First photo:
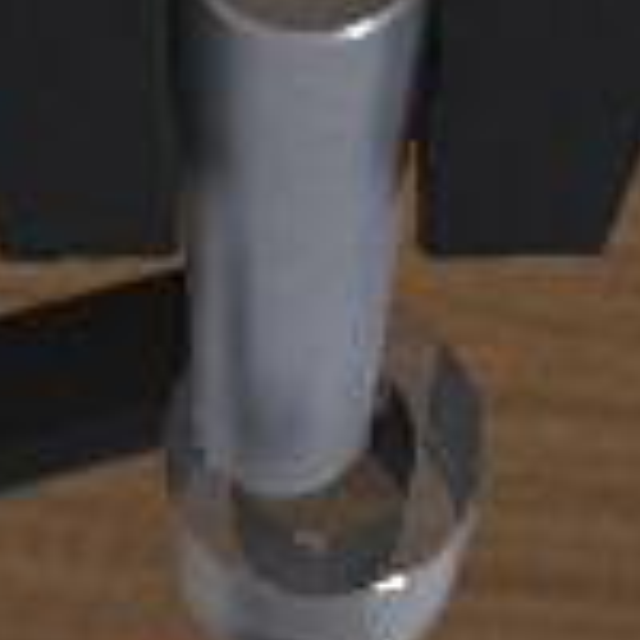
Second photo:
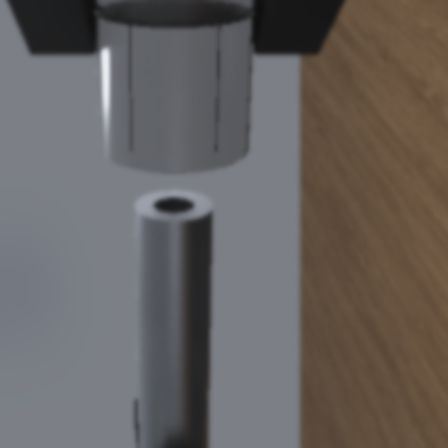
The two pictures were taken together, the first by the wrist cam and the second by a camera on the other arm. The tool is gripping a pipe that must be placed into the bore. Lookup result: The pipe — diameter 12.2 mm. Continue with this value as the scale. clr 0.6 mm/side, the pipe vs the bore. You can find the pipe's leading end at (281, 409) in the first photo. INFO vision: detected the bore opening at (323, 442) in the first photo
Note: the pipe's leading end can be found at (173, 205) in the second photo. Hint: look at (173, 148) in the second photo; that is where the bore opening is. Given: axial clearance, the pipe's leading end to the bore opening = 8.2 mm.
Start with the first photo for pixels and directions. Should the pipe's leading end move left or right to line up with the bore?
right
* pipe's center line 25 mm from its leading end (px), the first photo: (288, 281)
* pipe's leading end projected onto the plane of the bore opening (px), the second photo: (174, 155)
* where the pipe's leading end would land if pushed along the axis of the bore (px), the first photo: (281, 444)
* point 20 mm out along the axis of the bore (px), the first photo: (330, 353)
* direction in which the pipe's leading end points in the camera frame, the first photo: [0.00, 0.17, 0.98]
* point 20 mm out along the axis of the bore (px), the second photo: (173, 264)
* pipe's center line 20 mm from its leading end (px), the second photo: (173, 317)
